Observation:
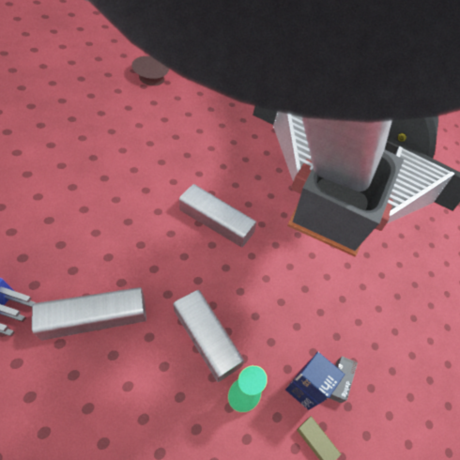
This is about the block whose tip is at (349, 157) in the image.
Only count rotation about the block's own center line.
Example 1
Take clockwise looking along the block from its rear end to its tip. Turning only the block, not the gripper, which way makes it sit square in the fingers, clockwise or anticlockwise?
Anticlockwise
